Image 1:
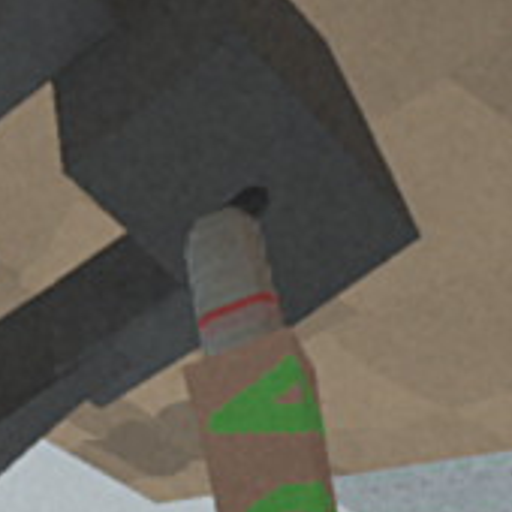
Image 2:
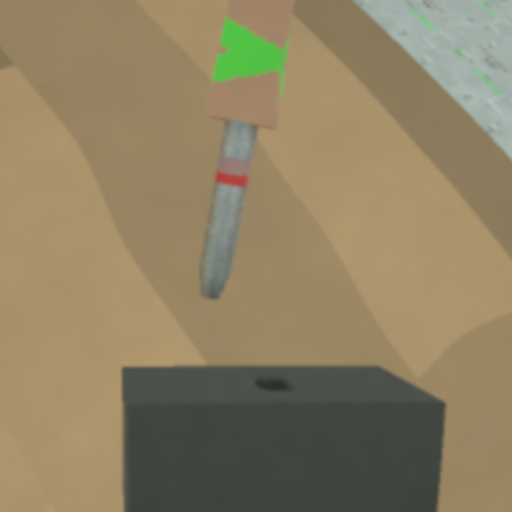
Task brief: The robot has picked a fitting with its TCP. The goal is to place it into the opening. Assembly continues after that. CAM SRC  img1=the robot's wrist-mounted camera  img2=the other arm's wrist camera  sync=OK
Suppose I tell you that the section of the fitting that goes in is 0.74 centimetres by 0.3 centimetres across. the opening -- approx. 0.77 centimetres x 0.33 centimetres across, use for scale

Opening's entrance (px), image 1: (238, 213)
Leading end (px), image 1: (217, 218)
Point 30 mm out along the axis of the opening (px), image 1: (293, 402)
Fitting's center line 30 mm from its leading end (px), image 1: (271, 480)
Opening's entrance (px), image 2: (273, 383)
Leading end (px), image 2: (211, 295)
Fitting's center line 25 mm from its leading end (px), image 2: (253, 58)
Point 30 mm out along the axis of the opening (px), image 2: (273, 98)
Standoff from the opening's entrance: 9.3 mm
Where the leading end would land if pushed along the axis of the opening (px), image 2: (210, 383)
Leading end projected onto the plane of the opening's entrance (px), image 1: (203, 168)

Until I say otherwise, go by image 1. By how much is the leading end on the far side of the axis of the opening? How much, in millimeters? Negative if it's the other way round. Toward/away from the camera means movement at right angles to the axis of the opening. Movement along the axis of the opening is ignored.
-6.3

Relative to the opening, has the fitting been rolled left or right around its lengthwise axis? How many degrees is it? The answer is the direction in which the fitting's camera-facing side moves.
Right, 13.6°

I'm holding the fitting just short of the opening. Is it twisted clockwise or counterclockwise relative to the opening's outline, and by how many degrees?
Clockwise, 13.6 degrees.

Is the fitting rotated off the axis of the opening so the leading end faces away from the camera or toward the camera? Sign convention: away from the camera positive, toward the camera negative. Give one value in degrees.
-11.7

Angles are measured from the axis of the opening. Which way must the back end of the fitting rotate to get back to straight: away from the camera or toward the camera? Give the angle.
Toward the camera, 11.7°
